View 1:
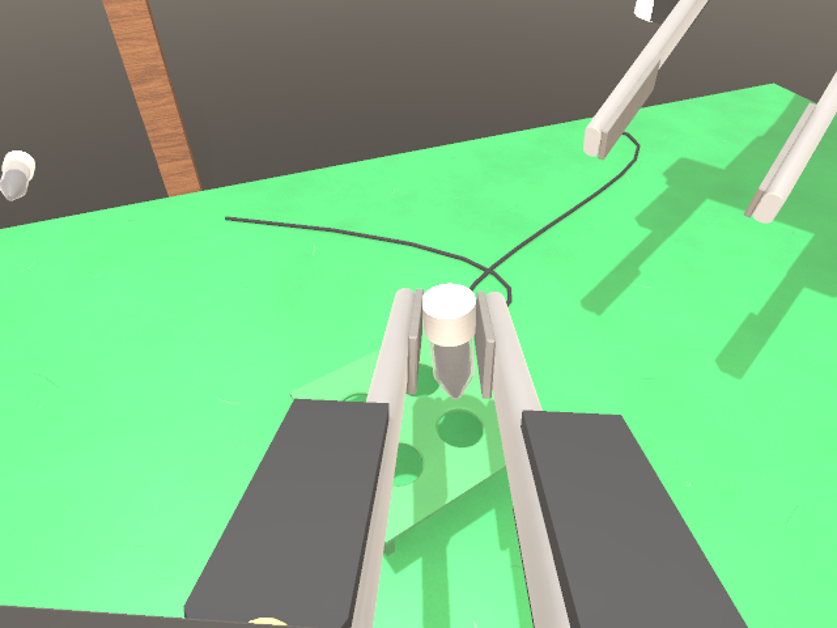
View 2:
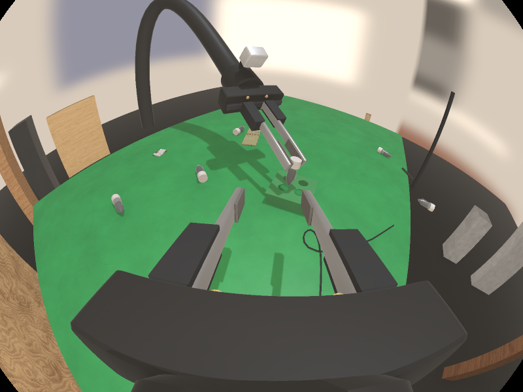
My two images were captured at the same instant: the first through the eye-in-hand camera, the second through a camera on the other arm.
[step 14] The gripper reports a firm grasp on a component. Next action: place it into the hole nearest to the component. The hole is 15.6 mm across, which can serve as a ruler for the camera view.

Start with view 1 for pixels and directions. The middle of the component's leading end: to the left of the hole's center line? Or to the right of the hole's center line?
left
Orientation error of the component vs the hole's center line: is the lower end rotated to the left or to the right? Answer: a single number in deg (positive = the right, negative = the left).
6
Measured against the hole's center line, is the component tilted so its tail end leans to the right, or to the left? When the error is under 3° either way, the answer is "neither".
left
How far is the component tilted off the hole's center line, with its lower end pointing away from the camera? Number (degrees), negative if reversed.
-1
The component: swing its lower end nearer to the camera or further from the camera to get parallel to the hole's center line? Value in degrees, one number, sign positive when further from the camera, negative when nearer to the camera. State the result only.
1
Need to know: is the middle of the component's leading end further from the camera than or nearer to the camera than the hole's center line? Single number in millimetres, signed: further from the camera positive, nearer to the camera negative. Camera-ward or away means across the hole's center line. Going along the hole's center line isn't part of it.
6.3
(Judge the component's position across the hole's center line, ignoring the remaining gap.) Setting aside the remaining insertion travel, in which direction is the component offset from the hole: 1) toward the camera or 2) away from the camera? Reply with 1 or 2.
2
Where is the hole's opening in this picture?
[460, 426]
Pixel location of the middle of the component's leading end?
[455, 396]
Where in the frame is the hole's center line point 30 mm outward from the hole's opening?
[466, 368]
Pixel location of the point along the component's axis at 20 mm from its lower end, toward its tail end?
[452, 355]
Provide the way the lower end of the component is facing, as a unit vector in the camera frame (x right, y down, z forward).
[0.11, 0.75, 0.65]
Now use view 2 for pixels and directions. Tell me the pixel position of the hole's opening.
[283, 187]
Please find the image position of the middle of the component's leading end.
[288, 185]
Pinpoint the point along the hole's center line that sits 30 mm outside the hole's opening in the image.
[286, 170]
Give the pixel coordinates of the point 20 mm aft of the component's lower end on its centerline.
[291, 173]
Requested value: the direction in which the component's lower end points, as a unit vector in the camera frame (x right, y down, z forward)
[-0.17, 0.76, 0.63]
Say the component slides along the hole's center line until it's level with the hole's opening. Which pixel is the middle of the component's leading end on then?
[287, 189]
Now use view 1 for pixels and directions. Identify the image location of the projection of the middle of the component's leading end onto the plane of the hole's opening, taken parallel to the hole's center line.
[454, 410]
